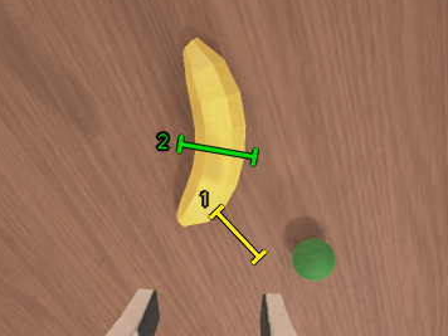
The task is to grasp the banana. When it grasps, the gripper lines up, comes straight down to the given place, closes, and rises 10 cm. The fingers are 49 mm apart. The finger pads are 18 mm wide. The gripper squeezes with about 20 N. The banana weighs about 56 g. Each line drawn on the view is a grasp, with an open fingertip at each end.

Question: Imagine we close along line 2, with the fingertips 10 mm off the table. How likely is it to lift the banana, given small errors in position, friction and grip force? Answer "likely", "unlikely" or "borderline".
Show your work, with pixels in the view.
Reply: Open fingertips: [180, 144] and [254, 156]
Way in: clear.
The fingers overlap it by 17 mm from their tips.
Width at the pads: 32 mm
Once gripped, the pads press on it head-on.
Weight: about 56 g
Center of mass: [211, 151], 5 mm horizontally from the middle of where it's gripped
The pads can hold that.
Answer: likely
